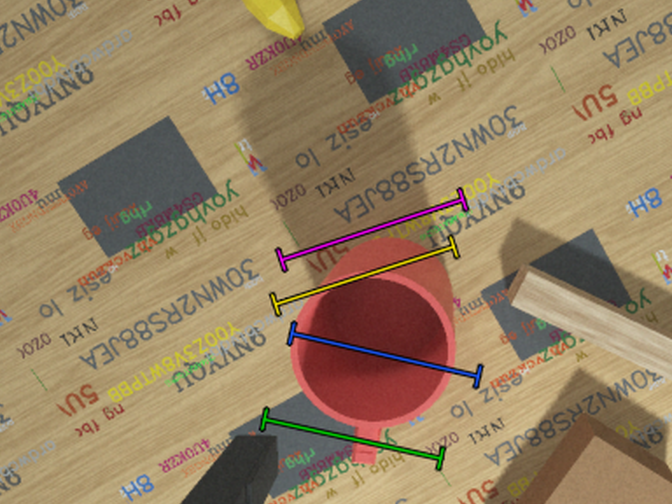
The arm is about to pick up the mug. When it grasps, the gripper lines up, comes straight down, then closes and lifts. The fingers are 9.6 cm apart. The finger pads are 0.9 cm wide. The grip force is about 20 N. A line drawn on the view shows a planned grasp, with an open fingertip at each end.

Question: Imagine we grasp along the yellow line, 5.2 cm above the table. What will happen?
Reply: It slips out as the fingers close.
